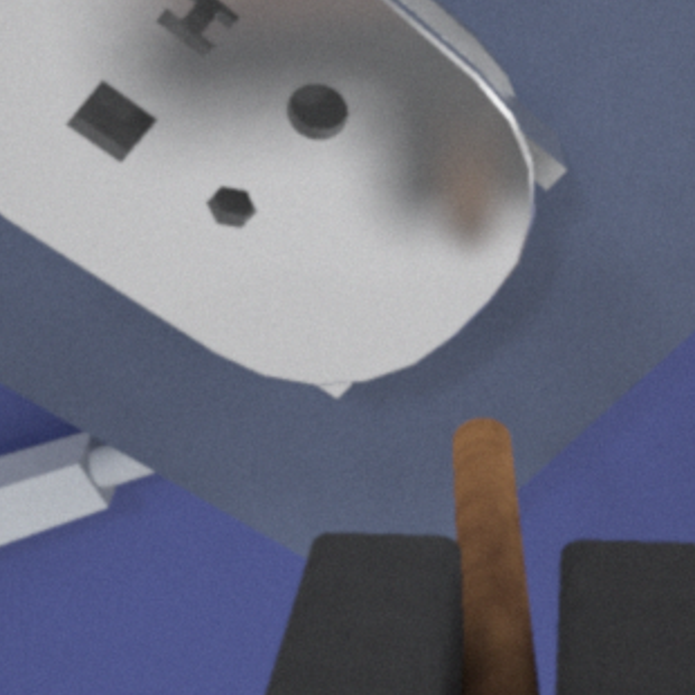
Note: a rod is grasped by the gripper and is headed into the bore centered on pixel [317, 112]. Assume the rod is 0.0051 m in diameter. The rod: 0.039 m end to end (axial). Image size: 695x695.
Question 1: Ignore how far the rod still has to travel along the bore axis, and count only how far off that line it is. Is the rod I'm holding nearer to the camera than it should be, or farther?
It's farther than it should be.
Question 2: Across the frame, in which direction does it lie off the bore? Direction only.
right
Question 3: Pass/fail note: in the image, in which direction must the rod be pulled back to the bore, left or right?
Left
